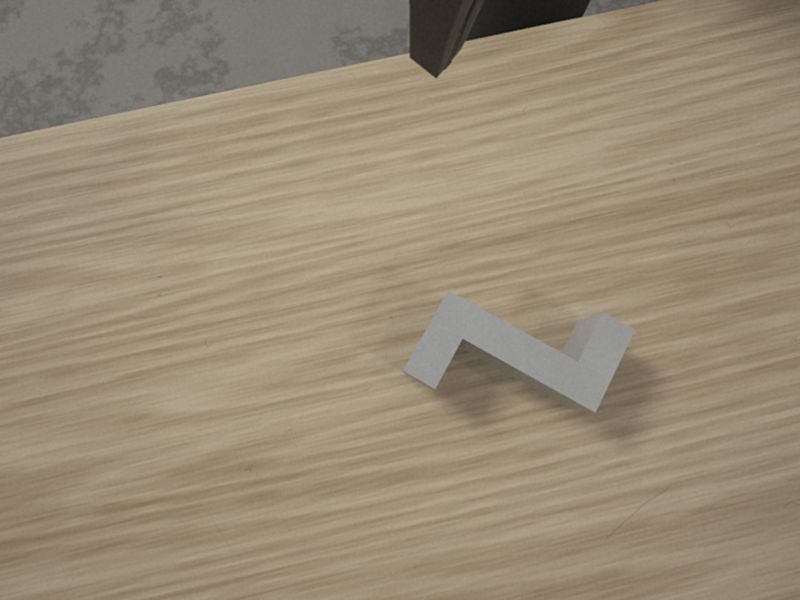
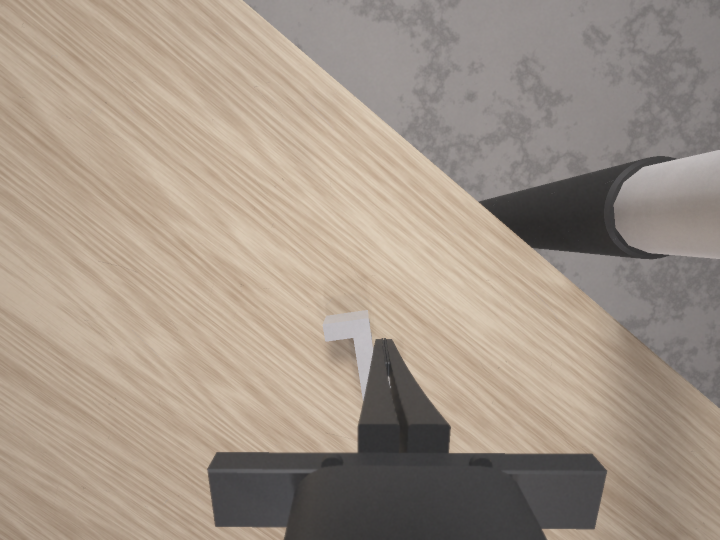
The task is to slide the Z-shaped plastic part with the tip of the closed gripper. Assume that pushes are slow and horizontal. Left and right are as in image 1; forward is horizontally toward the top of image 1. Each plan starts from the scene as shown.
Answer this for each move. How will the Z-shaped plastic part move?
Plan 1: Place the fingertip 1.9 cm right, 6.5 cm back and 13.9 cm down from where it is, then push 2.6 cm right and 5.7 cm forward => It slides, and turns clockwise by about 45° (seen from above).
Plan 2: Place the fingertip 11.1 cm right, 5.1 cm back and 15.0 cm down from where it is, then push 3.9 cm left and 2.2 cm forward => It slides, and turns counterclockwise by about 15° (seen from above).
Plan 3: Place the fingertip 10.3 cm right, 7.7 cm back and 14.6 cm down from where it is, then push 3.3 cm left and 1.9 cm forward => It slides along with almost no turn.
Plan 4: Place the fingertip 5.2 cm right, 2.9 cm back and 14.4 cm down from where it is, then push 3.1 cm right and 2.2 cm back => It slides, and turns clockwise by about 10° (seen from above).
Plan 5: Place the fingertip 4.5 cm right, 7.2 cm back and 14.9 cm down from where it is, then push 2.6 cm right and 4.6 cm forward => It slides, and turns counterclockwise by about 40° (seen from above).
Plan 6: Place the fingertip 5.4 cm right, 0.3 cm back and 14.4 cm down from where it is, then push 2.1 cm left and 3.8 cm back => It slides, and turns counterclockwise by about 20° (seen from above).
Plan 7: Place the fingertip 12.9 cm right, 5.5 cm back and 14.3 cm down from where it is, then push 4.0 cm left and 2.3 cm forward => It slides, and turns counterclockwise by about 5° (seen from above).
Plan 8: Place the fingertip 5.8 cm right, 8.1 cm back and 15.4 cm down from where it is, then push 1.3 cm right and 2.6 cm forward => It slides, and turns counterclockwise by about 15° (seen from above).
